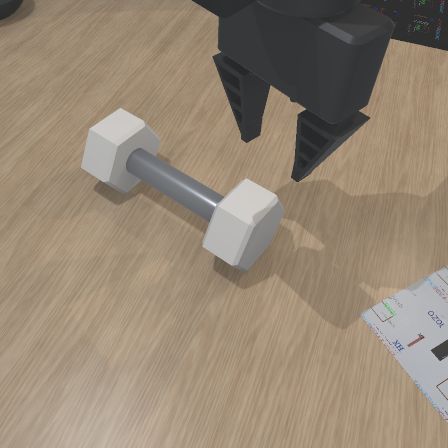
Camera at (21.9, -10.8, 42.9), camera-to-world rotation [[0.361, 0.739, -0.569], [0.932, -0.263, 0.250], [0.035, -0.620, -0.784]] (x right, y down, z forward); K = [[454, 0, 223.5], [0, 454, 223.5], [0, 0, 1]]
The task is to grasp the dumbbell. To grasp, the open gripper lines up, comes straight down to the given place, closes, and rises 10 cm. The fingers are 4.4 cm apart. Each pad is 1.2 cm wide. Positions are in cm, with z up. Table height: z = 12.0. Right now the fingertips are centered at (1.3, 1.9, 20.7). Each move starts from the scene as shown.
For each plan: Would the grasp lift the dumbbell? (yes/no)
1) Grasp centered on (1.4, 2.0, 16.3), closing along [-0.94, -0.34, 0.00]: no
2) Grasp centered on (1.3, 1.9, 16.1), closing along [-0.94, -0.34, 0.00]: no
